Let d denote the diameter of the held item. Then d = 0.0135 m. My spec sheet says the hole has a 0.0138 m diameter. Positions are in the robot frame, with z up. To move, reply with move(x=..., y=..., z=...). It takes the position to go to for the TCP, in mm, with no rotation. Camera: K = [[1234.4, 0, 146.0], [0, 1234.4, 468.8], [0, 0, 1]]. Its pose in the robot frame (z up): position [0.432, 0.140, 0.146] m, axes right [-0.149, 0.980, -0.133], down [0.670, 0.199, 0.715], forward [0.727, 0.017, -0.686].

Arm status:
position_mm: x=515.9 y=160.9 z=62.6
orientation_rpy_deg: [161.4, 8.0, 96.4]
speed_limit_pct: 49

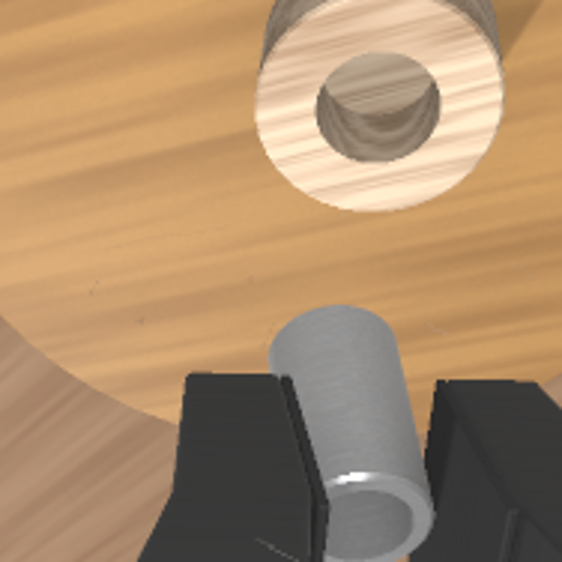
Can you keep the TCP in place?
move(x=515.9, y=160.9, z=62.6)
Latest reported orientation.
[161.4, 8.0, 96.4]
